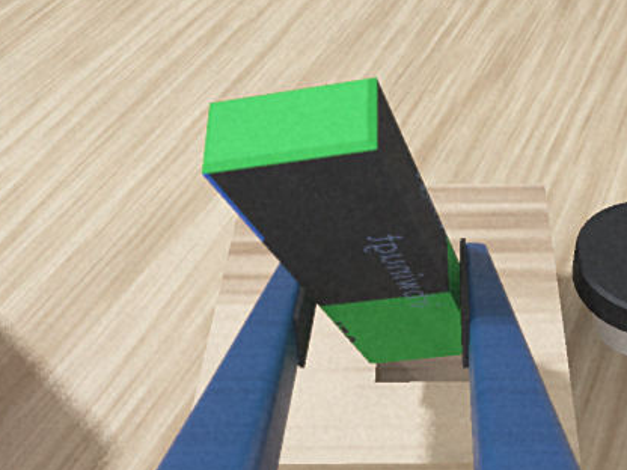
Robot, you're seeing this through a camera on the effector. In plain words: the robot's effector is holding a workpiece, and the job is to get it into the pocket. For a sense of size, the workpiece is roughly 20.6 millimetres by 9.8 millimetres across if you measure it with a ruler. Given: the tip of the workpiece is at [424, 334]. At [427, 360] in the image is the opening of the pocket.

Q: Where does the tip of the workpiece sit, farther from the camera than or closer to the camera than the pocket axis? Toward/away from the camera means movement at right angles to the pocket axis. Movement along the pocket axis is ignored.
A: closer
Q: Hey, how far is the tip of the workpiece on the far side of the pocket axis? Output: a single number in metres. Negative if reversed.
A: -0.007
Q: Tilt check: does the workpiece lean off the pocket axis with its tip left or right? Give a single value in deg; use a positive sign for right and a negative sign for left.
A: 12
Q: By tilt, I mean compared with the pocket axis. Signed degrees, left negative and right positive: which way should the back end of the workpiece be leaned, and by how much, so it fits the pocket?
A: +12°
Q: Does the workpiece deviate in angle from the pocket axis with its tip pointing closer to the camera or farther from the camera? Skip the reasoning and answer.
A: farther
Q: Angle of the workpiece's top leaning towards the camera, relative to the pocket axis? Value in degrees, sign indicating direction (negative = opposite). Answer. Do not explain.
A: 16
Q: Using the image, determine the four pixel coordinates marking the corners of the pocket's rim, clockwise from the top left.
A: [377, 340], [478, 339], [480, 381], [374, 382]
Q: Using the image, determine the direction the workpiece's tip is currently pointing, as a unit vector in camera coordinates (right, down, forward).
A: [0.21, 0.47, 0.86]
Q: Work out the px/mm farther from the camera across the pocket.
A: 4.0
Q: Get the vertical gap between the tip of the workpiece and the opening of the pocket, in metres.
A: 0.018
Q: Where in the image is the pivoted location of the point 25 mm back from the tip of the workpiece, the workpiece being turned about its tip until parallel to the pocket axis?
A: [421, 242]
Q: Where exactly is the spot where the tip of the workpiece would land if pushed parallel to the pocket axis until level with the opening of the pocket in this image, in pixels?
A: [426, 390]
